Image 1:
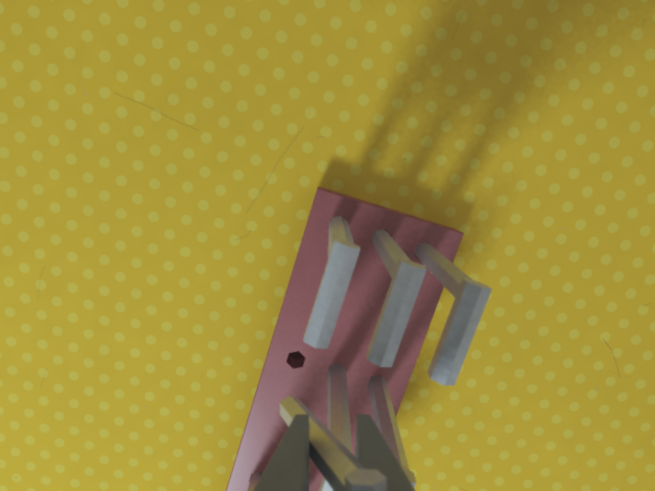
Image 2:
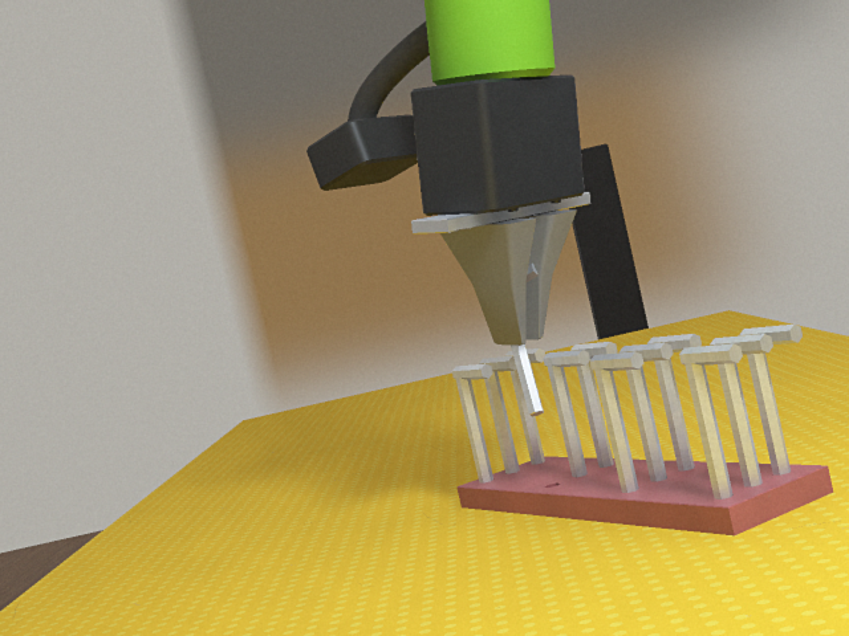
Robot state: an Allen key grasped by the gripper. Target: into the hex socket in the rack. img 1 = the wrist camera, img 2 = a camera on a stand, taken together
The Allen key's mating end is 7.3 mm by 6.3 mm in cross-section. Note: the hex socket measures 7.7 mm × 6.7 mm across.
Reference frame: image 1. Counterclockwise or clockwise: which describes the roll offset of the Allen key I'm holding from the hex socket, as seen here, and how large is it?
Counterclockwise, 17°.
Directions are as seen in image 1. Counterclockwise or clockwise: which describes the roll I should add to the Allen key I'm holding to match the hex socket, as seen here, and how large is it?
Clockwise, 17°.
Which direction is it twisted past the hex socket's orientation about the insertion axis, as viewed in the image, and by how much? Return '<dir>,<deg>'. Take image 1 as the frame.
counterclockwise,17
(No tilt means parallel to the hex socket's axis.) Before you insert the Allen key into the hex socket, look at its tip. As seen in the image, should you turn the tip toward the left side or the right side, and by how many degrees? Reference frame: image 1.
The right side, 14 degrees
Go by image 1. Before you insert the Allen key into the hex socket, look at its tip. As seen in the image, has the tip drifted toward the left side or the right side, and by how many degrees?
The left side, 14 degrees
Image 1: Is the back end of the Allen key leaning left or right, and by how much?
Right, 14°
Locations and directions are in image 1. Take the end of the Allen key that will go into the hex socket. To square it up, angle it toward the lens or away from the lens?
Toward the lens
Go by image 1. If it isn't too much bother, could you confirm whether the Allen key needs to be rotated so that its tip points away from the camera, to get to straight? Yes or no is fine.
No
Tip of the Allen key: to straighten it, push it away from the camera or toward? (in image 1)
Toward
